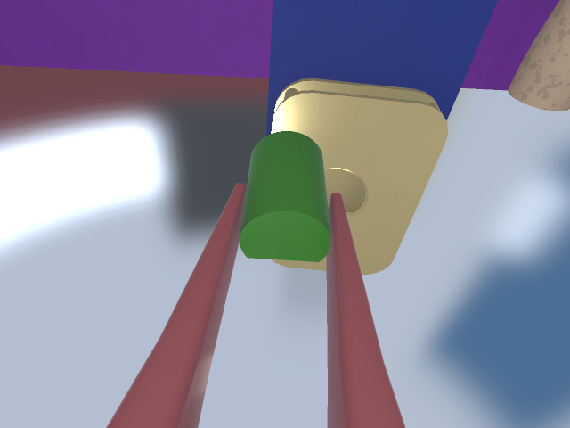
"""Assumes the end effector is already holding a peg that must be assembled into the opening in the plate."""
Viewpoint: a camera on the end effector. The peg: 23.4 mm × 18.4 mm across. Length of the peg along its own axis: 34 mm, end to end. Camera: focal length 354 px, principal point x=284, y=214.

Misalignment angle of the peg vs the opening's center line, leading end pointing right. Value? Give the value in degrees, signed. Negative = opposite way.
-3
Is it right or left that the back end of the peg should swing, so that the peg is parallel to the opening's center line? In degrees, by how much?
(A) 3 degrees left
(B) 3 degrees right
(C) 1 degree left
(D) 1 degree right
A
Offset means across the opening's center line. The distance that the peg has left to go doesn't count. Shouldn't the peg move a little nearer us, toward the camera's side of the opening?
No
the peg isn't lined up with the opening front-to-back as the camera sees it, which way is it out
forward, toward the camera
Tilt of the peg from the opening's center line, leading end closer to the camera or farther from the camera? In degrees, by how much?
2 degrees closer
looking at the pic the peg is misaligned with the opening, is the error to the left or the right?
to the left
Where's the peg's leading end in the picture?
x=286, y=162
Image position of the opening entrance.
x=331, y=197
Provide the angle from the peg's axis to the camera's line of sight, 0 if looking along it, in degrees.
37
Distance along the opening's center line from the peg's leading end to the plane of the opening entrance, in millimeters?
4.8 mm
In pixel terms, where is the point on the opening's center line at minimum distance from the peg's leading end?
x=332, y=206
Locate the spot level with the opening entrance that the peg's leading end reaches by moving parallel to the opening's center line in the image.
x=287, y=154
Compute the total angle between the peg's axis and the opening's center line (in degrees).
4
